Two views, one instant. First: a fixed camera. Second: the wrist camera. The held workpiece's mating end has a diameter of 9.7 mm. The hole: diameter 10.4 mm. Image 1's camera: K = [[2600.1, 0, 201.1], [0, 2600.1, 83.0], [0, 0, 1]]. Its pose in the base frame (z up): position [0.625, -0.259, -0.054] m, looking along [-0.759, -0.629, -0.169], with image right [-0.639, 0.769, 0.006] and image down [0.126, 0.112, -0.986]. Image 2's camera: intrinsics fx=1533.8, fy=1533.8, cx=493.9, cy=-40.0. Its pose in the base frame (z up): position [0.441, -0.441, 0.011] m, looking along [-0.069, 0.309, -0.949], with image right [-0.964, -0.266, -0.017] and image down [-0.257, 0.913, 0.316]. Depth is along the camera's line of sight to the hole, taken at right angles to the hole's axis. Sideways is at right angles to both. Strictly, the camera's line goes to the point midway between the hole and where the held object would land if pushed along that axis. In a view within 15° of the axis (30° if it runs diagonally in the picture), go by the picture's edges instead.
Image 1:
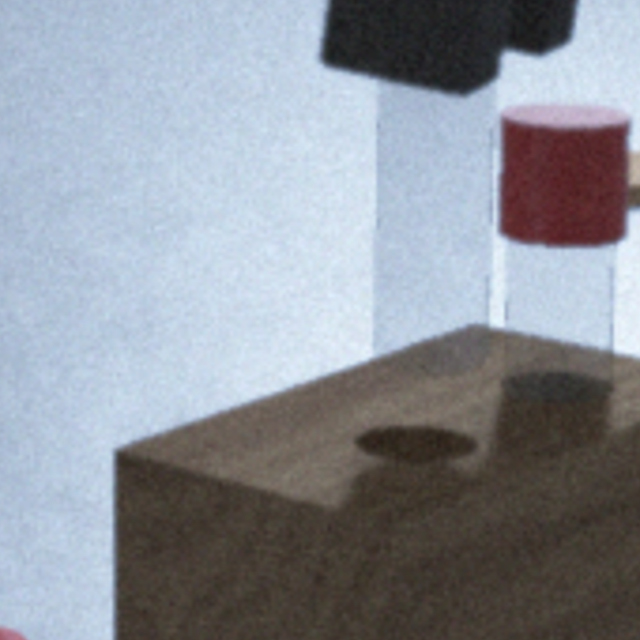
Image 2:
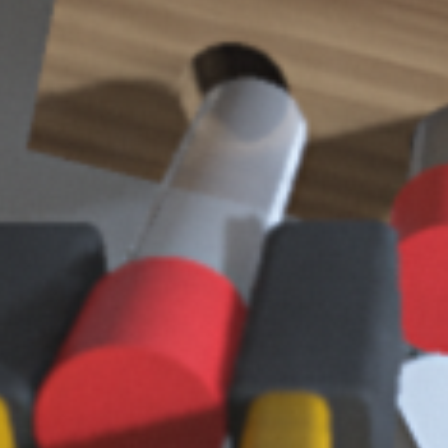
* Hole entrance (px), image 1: (416, 443)
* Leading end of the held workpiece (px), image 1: (430, 362)
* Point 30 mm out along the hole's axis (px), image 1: (423, 91)
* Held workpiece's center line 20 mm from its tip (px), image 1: (435, 129)
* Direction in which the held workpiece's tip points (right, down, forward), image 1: [-0.01, 0.99, 0.17]
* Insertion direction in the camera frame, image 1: [-0.01, 0.99, 0.17]
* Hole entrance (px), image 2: (234, 93)
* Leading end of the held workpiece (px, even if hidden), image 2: (251, 124)
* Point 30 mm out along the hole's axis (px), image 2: (162, 254)
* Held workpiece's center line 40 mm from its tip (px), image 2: (148, 384)
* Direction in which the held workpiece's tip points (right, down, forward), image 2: [0.02, -0.32, 0.95]
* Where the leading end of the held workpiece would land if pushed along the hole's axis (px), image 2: (263, 96)
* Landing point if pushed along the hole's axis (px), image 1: (429, 434)
